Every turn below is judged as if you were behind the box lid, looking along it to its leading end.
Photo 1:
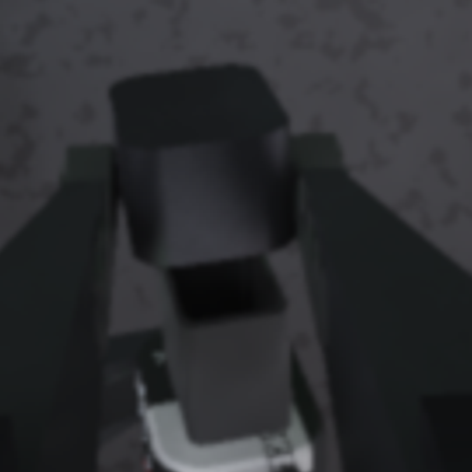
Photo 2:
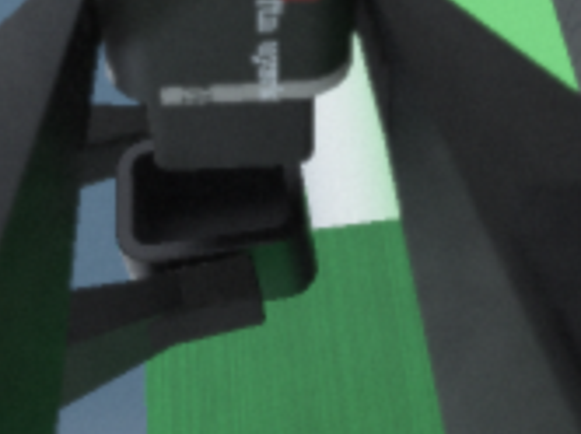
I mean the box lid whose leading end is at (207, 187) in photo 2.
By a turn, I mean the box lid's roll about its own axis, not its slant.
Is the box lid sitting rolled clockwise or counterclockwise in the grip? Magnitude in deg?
7 degrees counterclockwise
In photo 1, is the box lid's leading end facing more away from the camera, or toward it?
away
